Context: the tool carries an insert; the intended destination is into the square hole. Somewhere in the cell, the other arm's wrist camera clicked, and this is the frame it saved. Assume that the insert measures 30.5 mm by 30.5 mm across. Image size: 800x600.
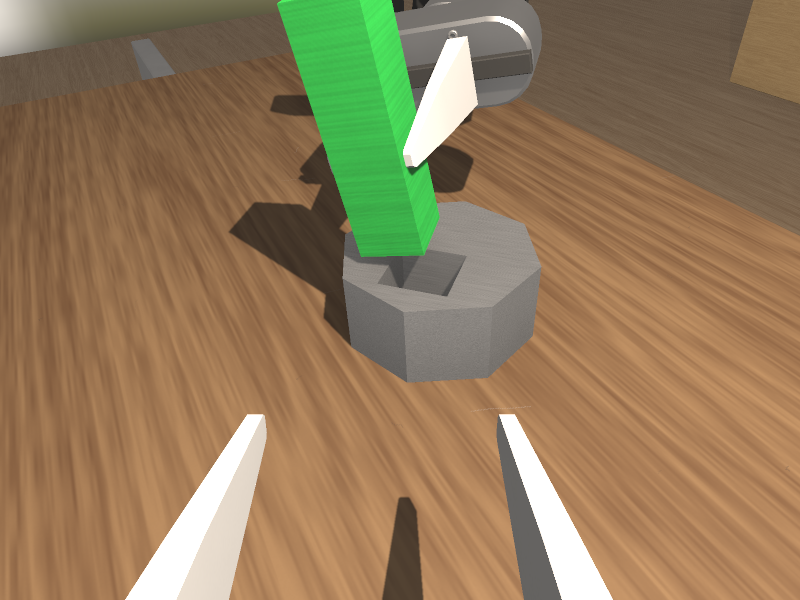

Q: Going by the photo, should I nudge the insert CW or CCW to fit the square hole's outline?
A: Nudge it 4° CW.

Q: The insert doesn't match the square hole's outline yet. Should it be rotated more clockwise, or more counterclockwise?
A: It should be rotated more clockwise.

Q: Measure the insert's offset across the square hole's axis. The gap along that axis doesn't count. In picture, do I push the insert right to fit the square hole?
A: Yes

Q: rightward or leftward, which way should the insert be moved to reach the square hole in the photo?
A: rightward

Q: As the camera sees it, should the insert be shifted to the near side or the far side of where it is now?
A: the near side

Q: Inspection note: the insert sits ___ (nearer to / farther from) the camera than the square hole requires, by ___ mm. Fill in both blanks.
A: Farther from, 14 mm

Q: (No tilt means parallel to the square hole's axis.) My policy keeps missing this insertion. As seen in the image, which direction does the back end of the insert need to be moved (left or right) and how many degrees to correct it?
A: Right, 11 degrees
